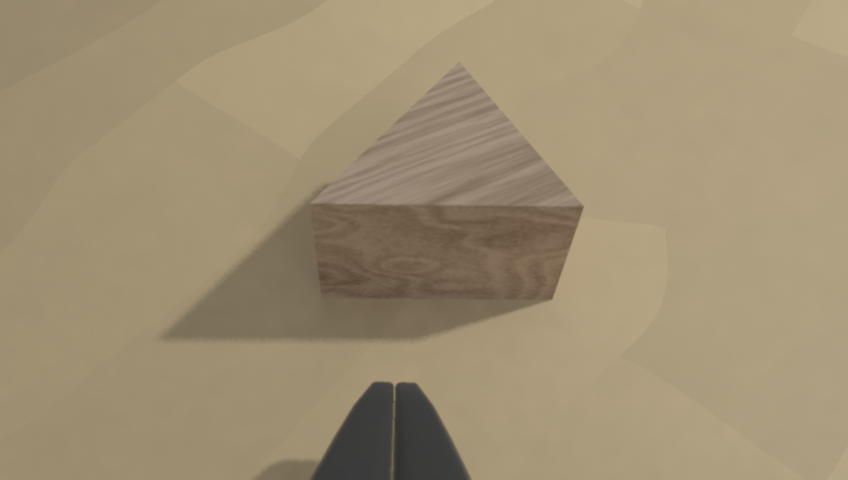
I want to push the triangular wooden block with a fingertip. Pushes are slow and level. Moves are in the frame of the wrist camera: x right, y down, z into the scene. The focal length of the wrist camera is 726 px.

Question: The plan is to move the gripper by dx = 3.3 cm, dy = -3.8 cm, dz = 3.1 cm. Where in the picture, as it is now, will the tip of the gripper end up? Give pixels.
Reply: (527, 224)

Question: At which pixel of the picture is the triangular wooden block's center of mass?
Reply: (446, 204)

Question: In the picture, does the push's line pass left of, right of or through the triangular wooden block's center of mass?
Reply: Right of it

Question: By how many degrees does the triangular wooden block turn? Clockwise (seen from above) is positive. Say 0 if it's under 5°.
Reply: -26

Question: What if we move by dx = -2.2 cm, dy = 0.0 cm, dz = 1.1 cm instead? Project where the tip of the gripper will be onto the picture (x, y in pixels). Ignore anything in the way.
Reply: (301, 389)

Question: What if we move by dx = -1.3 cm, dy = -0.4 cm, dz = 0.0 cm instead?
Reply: (330, 383)
